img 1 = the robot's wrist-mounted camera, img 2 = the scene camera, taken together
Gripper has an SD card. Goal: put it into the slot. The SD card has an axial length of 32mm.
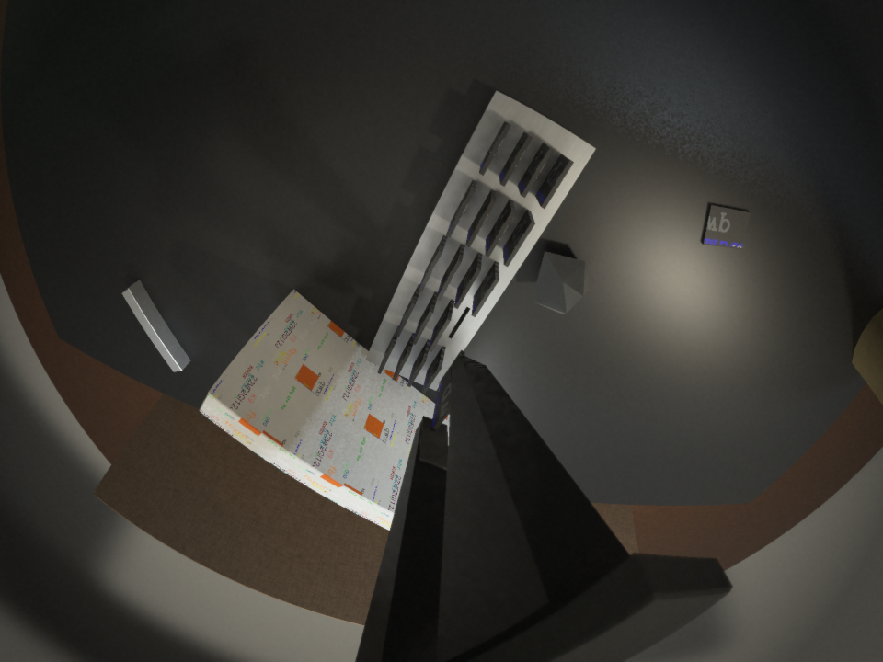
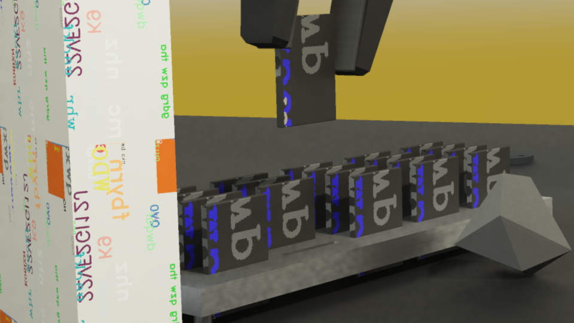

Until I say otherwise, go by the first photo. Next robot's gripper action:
It's lined up and straight, so slide it straight in.
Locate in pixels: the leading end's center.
[451, 367]
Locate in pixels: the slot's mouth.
[458, 323]
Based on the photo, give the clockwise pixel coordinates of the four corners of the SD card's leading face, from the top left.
[461, 349], [465, 351], [443, 383], [439, 381]
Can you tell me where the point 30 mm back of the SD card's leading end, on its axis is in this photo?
[444, 413]
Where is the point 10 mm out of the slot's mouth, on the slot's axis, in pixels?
[457, 333]
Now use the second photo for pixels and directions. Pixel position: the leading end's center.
[307, 123]
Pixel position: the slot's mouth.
[310, 248]
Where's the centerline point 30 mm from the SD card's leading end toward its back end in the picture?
[304, 21]
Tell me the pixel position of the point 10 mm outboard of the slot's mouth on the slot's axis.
[309, 215]
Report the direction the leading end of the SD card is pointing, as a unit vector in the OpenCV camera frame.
[0.03, 0.99, 0.13]
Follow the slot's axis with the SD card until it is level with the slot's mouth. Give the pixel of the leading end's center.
[310, 248]
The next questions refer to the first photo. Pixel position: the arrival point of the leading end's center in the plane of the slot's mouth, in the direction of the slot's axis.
[458, 323]
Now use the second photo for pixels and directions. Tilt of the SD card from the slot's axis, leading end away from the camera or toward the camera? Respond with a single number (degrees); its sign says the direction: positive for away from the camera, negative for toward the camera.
0
